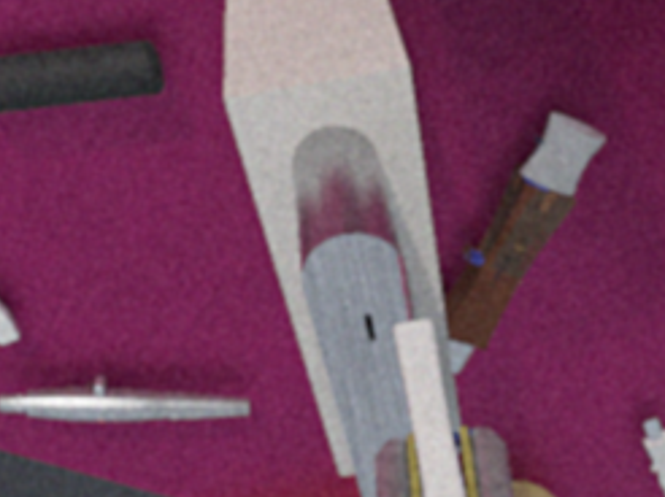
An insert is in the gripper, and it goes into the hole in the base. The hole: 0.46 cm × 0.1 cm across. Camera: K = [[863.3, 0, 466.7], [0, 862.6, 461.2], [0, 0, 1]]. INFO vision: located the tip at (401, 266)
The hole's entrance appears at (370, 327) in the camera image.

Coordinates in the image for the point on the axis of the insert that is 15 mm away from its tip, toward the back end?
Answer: (423, 386)
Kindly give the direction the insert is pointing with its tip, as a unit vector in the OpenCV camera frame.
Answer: [-0.18, -0.90, 0.39]
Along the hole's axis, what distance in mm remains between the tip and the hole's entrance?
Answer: 11.7 mm
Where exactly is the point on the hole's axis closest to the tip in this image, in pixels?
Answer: (380, 386)
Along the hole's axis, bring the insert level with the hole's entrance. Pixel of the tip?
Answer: (388, 210)
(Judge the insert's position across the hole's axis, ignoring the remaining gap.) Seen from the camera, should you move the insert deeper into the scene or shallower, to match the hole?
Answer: Deeper
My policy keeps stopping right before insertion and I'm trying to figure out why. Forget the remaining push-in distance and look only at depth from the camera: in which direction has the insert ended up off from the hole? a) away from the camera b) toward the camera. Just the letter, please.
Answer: b
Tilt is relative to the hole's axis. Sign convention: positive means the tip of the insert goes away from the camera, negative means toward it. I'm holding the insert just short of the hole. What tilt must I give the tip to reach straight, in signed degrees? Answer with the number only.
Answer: 20
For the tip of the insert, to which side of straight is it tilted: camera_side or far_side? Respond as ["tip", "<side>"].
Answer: ["tip", "camera_side"]
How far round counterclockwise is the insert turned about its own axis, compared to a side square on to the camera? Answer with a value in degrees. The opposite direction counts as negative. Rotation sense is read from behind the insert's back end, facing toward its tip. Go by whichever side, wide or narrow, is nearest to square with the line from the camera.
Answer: -2
